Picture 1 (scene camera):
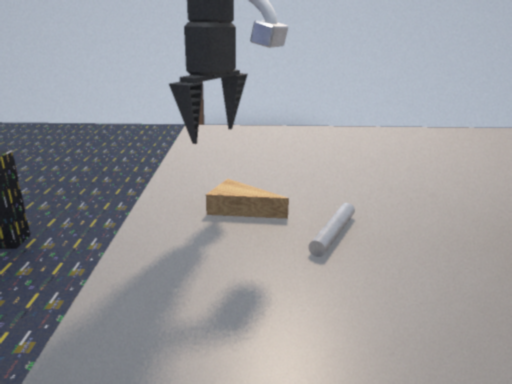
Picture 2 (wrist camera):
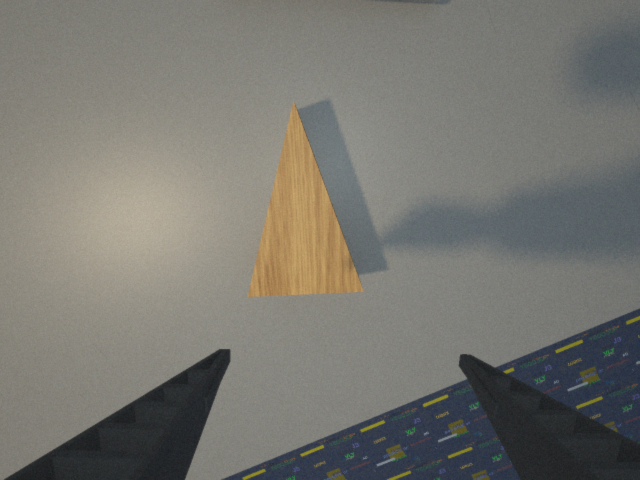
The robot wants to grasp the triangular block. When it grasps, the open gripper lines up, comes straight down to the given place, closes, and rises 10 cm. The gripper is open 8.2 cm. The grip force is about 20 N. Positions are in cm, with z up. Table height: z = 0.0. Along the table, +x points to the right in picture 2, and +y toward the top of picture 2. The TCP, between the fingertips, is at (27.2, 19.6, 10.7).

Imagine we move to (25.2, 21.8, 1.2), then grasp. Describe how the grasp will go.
It's held firmly, and lifts cleanly.
